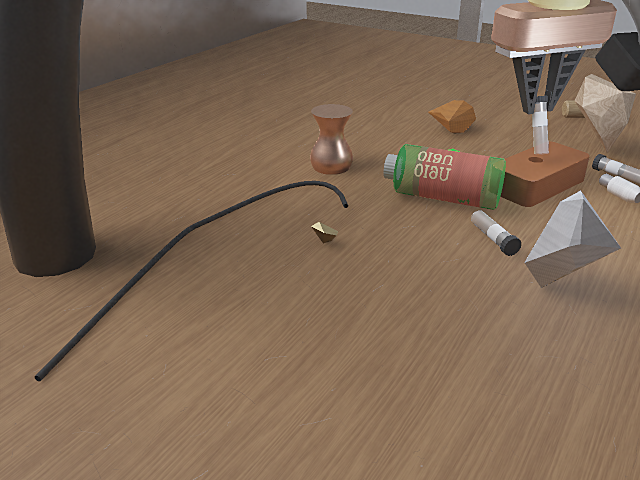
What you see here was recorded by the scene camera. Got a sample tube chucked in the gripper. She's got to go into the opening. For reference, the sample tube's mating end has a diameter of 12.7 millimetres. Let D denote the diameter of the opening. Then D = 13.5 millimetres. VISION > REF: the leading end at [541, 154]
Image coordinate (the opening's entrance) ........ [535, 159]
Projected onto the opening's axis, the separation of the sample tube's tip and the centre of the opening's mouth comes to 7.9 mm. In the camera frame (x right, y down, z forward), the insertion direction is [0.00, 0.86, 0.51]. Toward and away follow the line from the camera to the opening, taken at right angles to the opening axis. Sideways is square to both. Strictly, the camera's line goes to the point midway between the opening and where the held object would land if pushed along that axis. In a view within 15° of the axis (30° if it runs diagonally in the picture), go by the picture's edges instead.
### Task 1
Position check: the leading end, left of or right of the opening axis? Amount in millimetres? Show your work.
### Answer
Leading end at [541, 154], opening at [535, 159]
Gap along the axis ≈ 7.9 mm
Pushed straight in, it lands at [539, 162]
Its miss has a component of 4.6 px right
Scale that way ≈ 1.14 px/mm
Offset = 4.6 / 1.14 = 4.0 mm
Answer: 4.0 mm right
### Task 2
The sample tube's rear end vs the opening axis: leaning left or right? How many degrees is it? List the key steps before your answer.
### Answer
Leading end at [541, 154]
50 mm back along its center line: [538, 99]
If it were straight, that would be at [551, 101]
The difference has a component of 13.4 px left
At about 1.18 px/mm, that's 13.4 / 1.18 = 11.4 mm
Its rear end leans asin(11.4 / 50) = 13° that way, so its leading end points right
Answer: 13° left
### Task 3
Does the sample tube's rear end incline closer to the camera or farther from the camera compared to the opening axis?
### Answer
Farther
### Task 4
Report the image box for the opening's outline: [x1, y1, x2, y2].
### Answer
[528, 156, 543, 162]
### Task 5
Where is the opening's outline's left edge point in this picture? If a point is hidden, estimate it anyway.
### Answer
[528, 158]
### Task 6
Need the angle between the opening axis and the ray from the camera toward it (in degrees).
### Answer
68
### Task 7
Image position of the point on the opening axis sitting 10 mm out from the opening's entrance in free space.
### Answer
[537, 149]
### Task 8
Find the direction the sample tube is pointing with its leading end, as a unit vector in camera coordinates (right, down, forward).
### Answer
[0.08, 0.99, 0.09]
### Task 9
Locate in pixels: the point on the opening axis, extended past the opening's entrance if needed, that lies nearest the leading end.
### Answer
[537, 151]
